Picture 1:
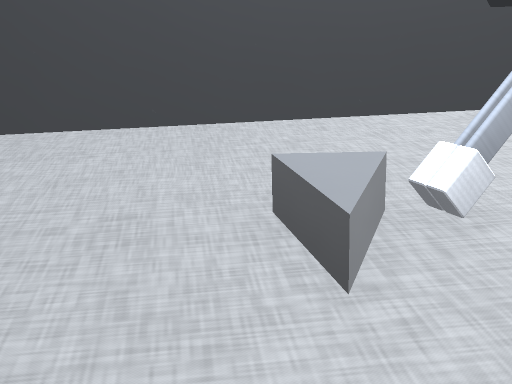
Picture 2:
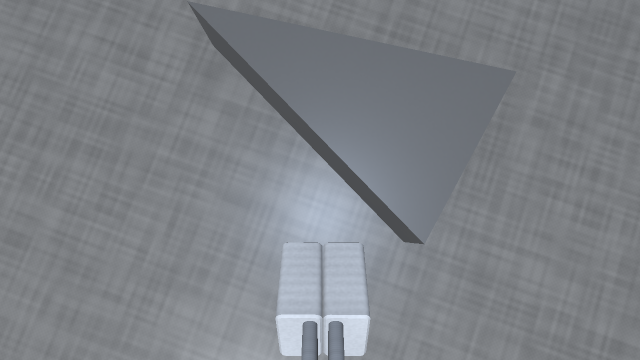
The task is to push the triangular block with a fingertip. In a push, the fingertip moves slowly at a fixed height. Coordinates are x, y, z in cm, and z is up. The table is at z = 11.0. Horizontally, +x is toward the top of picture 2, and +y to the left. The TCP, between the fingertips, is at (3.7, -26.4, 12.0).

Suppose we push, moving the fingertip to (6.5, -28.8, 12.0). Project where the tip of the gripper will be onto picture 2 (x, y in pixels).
(412, 155)

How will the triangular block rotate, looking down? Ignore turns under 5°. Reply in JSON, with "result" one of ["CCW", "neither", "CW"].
{"result": "CCW"}

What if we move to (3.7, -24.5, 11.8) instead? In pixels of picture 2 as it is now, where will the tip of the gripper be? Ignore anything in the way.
(247, 262)
